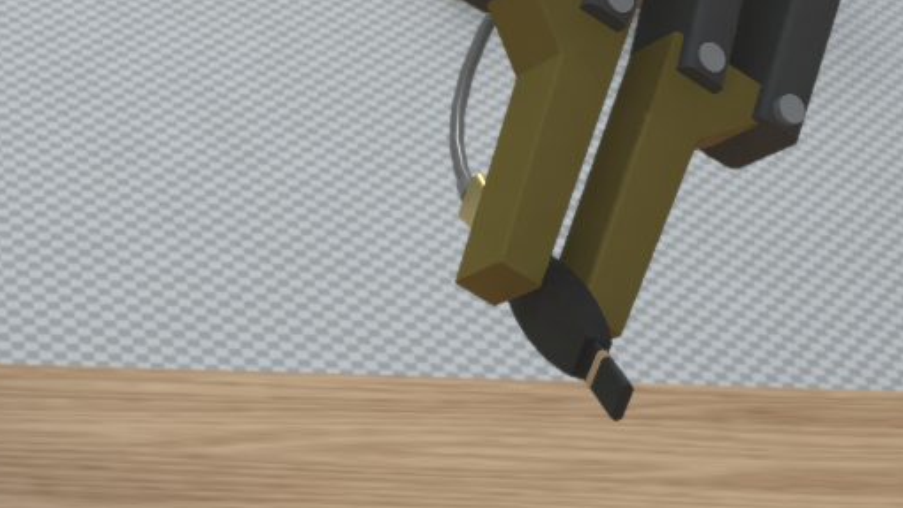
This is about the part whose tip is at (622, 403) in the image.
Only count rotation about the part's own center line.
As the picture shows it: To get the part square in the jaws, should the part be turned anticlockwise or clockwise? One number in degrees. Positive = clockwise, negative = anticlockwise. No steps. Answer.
14.7
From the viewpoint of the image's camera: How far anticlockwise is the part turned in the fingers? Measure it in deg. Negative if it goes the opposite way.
14.7
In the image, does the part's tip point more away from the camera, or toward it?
toward
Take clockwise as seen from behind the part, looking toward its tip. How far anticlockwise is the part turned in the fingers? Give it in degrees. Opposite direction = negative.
-14.7
